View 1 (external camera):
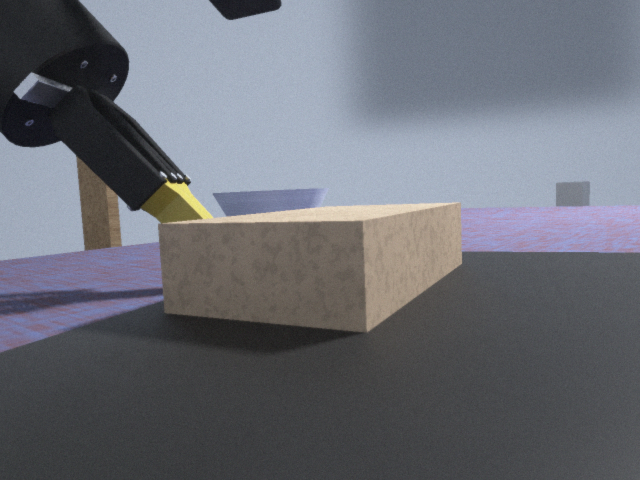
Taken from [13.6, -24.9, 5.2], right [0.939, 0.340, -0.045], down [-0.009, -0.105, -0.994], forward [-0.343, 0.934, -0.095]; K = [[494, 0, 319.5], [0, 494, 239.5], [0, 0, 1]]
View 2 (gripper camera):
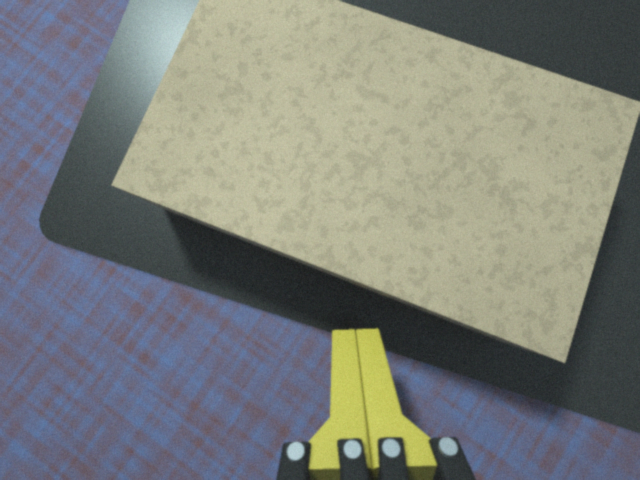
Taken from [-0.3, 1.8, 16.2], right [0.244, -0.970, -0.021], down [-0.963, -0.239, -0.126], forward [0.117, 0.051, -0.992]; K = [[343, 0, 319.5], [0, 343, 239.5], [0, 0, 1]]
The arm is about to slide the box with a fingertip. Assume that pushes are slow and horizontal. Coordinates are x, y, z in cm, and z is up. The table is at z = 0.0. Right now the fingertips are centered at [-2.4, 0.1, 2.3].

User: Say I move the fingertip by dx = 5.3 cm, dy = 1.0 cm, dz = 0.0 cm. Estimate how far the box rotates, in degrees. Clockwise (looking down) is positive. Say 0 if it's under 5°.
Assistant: 0

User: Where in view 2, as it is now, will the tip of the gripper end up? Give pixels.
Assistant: [361, 213]

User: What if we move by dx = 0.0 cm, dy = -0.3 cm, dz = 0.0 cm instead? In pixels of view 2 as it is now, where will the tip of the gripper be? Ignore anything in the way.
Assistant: [363, 349]

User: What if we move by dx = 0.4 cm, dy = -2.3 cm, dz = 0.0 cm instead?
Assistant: [415, 350]
